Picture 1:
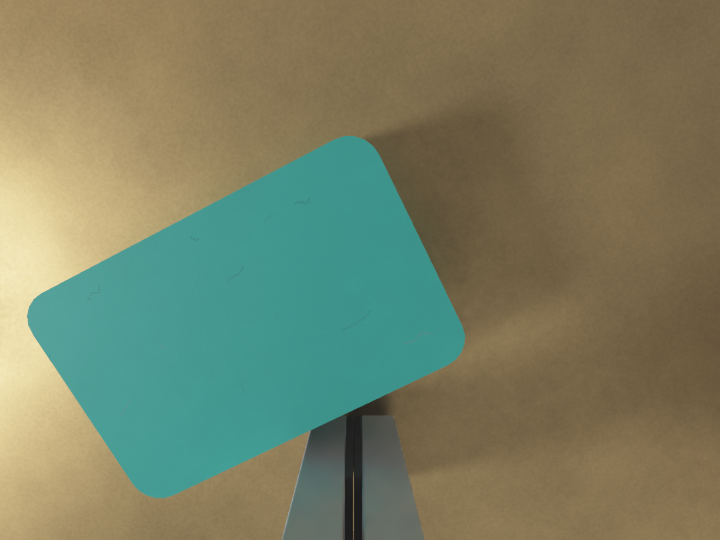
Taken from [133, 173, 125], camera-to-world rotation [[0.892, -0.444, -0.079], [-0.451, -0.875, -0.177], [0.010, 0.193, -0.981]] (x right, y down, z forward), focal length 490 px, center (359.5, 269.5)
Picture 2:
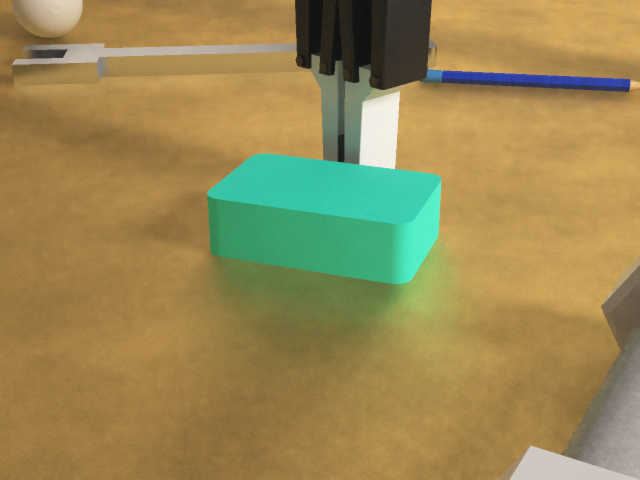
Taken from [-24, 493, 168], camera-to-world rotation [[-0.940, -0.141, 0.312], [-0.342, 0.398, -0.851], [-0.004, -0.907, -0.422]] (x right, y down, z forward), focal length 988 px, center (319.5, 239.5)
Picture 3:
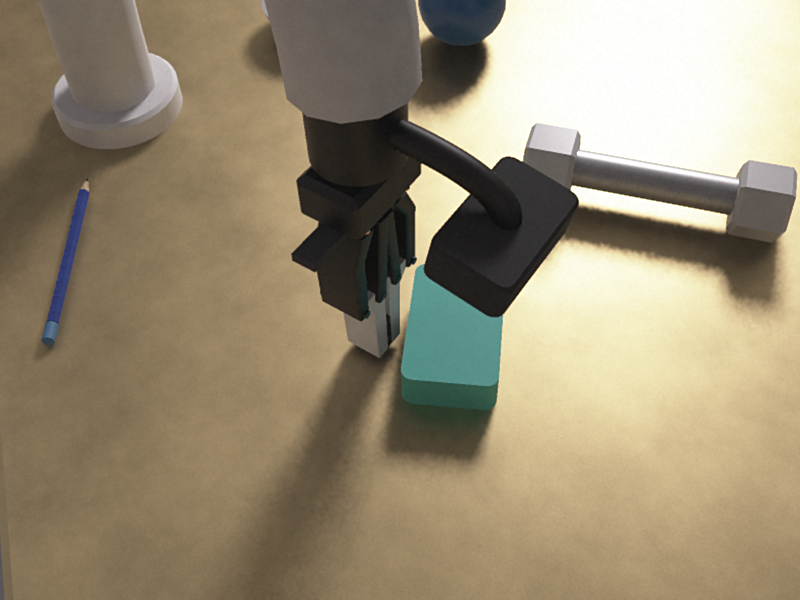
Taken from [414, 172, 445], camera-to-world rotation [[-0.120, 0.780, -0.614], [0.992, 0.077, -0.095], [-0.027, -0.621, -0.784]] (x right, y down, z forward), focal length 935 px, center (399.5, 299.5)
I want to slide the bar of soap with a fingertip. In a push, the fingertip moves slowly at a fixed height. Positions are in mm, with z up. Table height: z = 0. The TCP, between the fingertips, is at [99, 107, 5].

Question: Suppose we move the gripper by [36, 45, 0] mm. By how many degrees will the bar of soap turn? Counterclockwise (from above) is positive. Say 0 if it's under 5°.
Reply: 37

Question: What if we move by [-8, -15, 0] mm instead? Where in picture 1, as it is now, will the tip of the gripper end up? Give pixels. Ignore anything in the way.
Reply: [351, 511]

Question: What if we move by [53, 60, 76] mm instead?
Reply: [578, 130]

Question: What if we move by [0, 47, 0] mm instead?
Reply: [267, 302]
